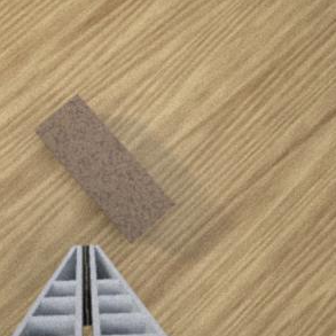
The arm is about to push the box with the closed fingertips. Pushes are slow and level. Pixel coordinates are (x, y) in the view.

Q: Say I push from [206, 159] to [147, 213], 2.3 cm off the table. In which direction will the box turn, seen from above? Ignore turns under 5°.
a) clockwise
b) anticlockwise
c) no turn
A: a
